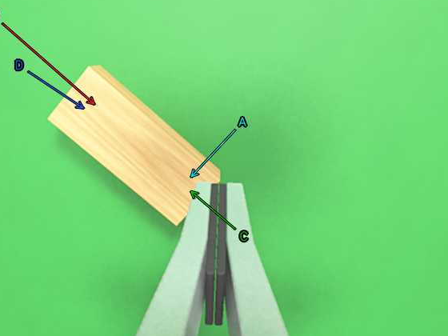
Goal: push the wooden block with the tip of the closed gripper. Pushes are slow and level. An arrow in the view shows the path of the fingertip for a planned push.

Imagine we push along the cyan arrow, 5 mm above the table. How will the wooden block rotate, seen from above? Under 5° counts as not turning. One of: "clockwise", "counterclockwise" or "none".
clockwise
